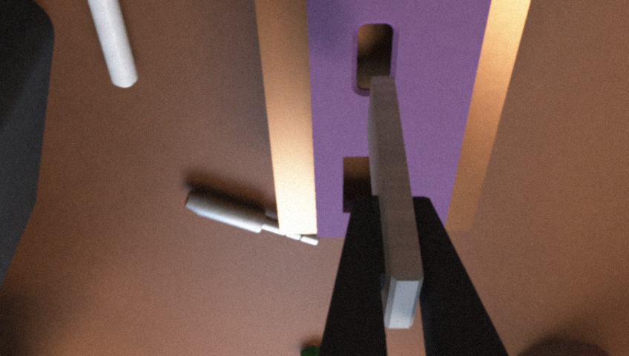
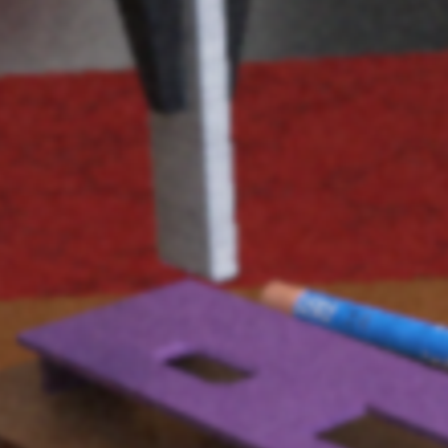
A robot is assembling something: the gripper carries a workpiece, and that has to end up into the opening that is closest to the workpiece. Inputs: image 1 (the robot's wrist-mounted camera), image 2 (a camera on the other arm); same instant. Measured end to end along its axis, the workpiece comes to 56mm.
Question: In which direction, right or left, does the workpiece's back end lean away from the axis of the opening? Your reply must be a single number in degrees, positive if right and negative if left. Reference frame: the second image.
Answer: 0.0

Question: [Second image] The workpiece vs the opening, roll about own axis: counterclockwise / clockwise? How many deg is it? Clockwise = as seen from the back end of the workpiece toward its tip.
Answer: Clockwise, 1.6°

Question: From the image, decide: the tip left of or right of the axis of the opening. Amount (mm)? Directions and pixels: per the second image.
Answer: Left, 1 mm

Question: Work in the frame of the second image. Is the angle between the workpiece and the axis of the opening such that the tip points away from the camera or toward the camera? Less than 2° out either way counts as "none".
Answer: none

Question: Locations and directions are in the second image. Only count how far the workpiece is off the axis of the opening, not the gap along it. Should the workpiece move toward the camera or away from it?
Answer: toward

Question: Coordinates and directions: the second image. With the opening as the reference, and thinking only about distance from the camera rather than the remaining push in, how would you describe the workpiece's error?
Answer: Further from the camera than the target

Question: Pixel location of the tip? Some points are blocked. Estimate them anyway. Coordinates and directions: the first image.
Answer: (379, 103)

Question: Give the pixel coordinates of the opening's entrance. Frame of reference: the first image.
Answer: (374, 60)

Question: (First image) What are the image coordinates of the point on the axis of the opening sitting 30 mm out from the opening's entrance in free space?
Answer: (383, 139)

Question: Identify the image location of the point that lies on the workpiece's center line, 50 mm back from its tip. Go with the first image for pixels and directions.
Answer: (399, 277)

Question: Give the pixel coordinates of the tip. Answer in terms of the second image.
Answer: (196, 270)

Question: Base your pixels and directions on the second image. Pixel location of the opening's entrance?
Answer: (205, 363)

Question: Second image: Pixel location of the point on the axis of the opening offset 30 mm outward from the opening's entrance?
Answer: (196, 210)

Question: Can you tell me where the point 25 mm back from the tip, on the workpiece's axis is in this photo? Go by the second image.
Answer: (188, 138)

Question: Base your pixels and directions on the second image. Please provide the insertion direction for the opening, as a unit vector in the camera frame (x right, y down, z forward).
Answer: [0.05, 0.90, 0.42]

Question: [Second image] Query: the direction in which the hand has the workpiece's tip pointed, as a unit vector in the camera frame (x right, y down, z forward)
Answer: [0.05, 0.90, 0.42]

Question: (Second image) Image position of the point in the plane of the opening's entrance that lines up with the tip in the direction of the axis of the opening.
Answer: (202, 361)

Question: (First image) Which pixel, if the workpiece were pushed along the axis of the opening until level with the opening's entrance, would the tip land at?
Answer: (374, 57)
